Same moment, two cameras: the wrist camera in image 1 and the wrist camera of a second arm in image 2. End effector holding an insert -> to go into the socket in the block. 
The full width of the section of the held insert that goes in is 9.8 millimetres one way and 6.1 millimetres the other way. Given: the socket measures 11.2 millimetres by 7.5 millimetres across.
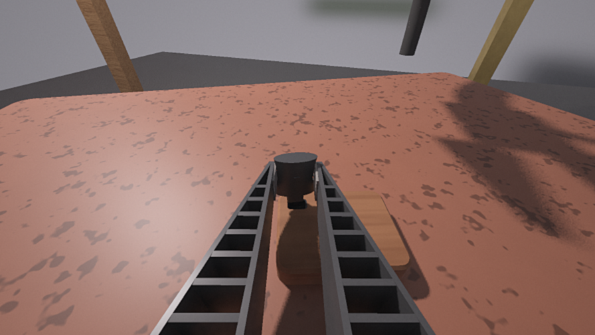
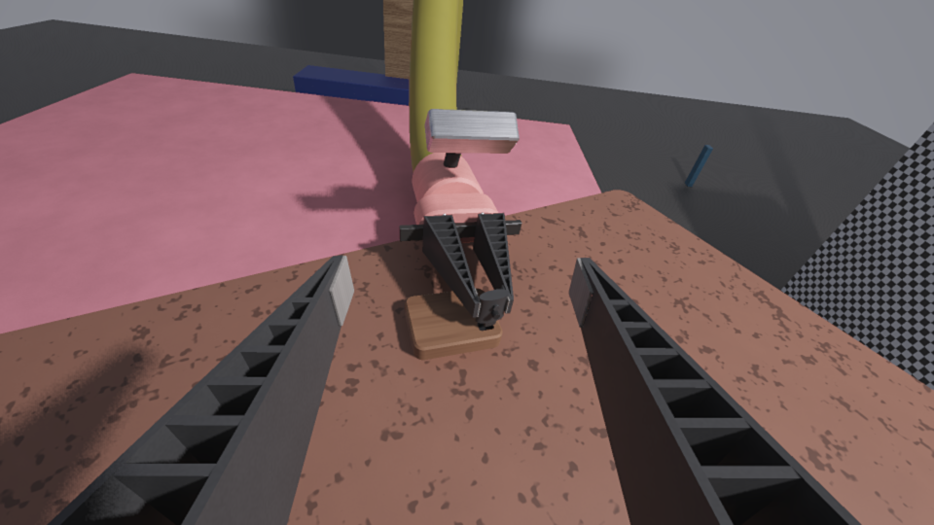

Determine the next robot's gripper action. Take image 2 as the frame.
Turn the insert 5.7° clockwise, as seen from its tail end. Move the insert 0.16 cm left. Then guide it straight in.
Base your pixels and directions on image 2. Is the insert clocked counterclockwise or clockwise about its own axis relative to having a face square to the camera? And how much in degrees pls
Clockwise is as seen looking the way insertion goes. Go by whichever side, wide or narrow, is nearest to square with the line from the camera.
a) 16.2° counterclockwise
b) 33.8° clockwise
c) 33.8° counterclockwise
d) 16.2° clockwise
c
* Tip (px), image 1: (294, 198)
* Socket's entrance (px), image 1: (297, 203)
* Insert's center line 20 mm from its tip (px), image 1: (295, 172)
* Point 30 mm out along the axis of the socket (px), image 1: (298, 164)
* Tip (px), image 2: (488, 322)
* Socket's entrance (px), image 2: (485, 325)
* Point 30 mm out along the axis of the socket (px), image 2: (491, 297)
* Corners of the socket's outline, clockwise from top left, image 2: (477, 323), (491, 320), (494, 328), (480, 330)
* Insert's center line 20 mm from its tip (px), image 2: (492, 304)
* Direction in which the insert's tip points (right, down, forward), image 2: [-0.10, 0.74, 0.66]
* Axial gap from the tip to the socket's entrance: 0.40 cm
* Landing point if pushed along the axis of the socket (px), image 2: (487, 326)
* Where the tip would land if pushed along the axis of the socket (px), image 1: (294, 202)
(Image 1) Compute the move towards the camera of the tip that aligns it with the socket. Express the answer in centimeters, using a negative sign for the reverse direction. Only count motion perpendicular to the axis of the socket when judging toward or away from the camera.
+0.08
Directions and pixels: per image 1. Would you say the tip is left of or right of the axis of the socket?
Left
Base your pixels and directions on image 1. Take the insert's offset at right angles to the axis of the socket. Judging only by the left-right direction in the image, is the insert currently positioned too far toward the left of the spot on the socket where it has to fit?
Yes
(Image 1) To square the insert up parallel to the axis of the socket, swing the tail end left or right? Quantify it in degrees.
0.3° left
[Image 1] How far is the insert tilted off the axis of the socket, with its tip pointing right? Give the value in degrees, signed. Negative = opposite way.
-0.3
